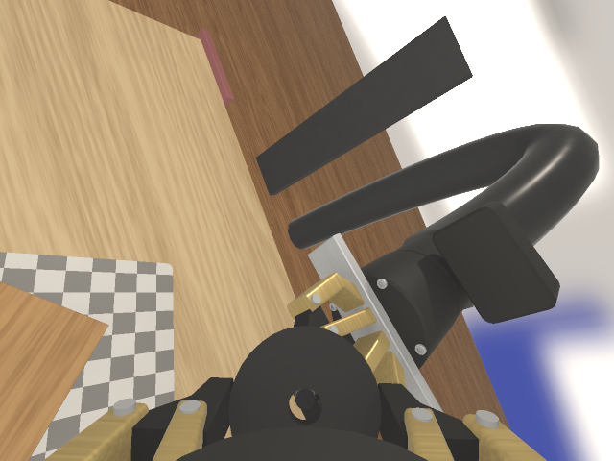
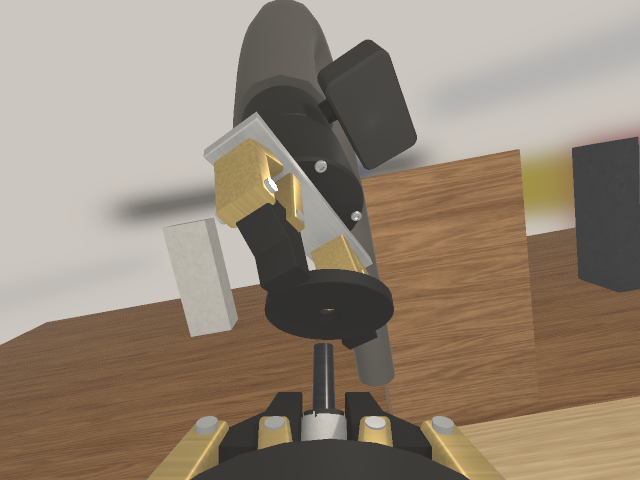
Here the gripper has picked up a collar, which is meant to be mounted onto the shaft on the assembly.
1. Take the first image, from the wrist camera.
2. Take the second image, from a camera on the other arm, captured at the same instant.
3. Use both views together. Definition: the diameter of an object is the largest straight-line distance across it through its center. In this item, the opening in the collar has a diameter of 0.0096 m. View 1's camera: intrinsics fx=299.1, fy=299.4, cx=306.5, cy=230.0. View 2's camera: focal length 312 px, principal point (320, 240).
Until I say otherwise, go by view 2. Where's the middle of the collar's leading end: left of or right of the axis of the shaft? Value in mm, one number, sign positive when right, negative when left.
2.0

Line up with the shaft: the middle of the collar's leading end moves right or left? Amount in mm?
left, 2.0 mm

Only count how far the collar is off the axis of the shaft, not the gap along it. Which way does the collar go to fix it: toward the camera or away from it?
Away from the camera, 1.0 mm.

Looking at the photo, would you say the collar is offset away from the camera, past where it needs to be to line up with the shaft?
No

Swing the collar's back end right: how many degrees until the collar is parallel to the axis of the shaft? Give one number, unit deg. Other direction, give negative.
0
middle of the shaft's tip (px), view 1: (305, 399)
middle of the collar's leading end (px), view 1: (305, 401)
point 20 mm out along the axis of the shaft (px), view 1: (305, 423)
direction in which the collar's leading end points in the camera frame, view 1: [0.00, 0.23, 0.97]
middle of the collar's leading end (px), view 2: (329, 315)
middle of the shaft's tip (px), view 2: (323, 346)
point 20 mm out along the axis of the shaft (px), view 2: (323, 291)
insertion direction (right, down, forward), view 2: [0.00, 0.78, -0.63]
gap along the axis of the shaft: 10.2 mm
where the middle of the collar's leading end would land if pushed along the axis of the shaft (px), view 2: (329, 345)
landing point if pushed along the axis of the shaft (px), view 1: (305, 391)
